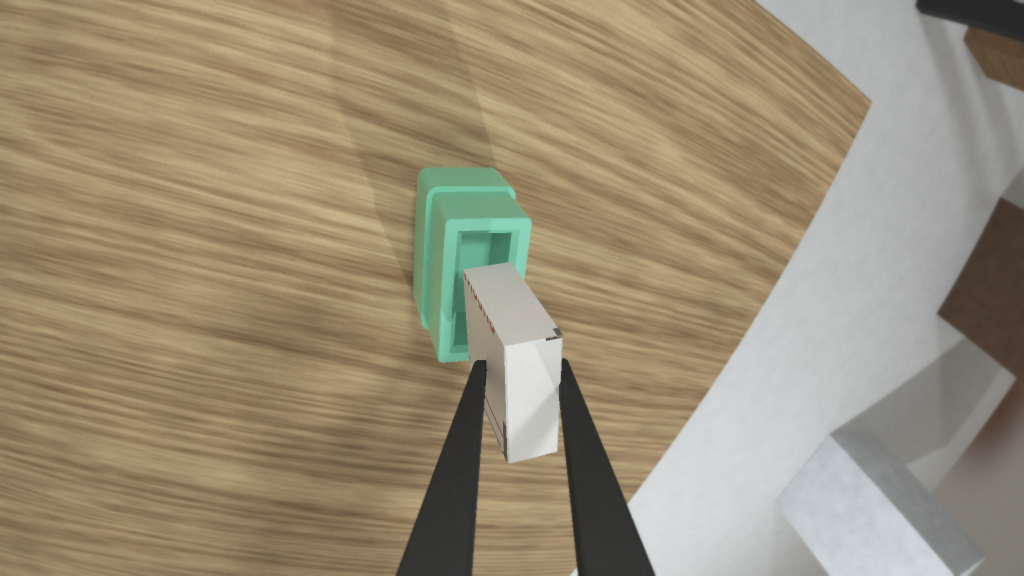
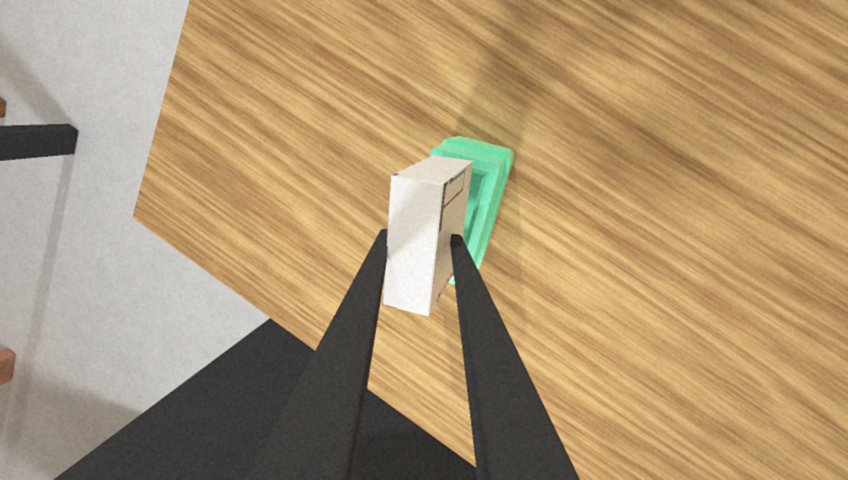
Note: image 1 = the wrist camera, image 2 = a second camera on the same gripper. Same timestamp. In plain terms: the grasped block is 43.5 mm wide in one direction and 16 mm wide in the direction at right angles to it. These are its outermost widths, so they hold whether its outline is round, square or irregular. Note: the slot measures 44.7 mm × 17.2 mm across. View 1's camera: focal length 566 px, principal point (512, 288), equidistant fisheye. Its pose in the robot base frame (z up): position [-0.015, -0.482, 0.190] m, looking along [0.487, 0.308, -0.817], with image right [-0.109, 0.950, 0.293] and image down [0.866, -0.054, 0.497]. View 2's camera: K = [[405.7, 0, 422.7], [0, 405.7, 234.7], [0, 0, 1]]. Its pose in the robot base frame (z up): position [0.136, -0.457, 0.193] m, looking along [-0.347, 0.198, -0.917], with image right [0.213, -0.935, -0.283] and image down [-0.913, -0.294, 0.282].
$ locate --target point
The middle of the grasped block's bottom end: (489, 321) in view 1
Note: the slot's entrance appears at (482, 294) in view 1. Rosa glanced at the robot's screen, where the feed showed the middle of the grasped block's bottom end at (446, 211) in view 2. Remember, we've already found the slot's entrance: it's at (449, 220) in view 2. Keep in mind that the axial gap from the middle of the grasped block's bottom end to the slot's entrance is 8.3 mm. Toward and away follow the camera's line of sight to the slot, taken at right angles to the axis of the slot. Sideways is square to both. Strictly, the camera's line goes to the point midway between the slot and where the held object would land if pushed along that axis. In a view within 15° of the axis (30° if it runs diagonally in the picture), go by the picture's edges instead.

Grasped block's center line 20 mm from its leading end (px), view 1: (506, 354)
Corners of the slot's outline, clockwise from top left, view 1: (463, 236), (513, 235), (500, 345), (454, 348)
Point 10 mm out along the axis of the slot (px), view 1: (490, 309)
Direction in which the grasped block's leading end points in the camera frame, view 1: [-0.31, -0.47, 0.83]
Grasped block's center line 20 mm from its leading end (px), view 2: (433, 225)
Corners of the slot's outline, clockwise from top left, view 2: (442, 164), (482, 175), (455, 272), (419, 260)
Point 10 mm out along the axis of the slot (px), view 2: (443, 226)
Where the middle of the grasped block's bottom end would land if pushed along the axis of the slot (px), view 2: (451, 207)
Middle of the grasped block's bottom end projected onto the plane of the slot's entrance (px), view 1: (483, 309)
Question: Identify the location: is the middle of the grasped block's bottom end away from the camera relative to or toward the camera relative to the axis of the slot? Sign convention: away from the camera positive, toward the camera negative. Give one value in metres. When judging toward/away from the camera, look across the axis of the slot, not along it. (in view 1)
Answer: 0.0056
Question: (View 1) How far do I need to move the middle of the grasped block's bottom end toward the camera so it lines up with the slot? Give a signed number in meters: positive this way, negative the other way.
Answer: 0.0056
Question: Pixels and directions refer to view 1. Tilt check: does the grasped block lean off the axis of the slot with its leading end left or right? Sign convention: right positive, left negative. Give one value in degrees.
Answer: -1
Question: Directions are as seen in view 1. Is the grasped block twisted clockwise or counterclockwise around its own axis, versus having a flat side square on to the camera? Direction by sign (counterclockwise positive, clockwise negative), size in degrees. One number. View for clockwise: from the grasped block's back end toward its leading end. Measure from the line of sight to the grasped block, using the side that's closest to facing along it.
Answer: -21
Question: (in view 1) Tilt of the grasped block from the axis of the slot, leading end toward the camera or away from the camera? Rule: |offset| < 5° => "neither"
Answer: neither
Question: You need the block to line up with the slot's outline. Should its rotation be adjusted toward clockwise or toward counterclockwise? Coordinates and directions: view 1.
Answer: It should be adjusted toward clockwise.
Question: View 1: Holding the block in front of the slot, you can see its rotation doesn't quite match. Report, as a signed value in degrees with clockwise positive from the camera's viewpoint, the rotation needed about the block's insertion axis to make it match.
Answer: +7 degrees
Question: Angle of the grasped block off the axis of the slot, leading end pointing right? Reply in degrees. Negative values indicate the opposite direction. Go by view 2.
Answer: 1
